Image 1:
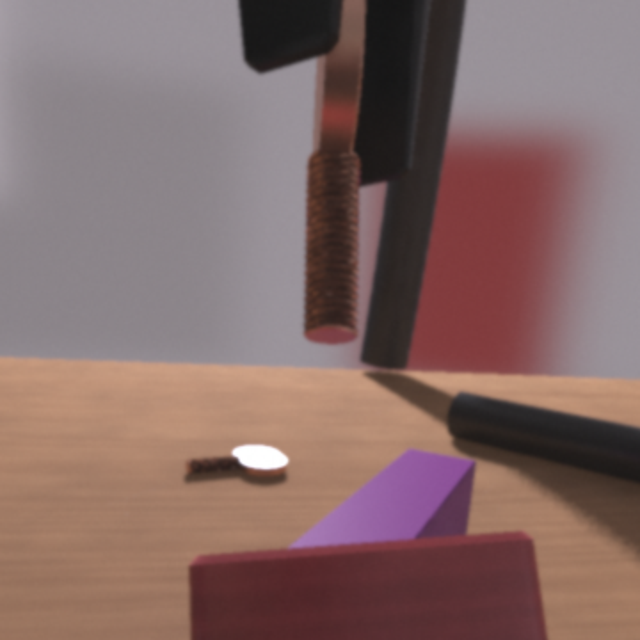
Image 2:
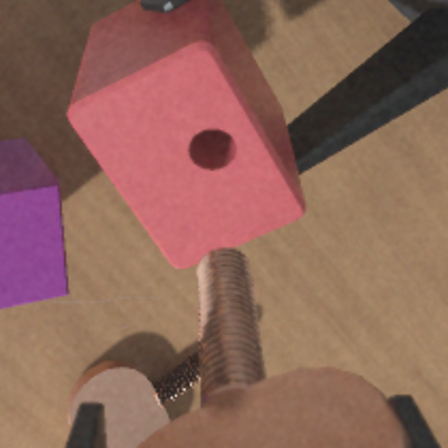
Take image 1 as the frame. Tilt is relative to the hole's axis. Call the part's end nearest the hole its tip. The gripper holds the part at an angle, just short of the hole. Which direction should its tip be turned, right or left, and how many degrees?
Right, 5 degrees

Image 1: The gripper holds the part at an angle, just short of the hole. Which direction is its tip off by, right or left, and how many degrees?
Left, 5 degrees

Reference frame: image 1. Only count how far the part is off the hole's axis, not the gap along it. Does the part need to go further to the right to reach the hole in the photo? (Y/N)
Y

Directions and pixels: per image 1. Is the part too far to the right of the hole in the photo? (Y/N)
N

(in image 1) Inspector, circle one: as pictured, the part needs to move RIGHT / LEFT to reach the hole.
Right

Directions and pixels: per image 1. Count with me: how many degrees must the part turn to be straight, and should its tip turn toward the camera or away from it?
2 degrees, toward the camera.

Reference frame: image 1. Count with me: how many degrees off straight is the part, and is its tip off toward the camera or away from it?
2 degrees, away from the camera.

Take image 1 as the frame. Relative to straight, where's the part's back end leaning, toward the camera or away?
It's leaning toward the camera.
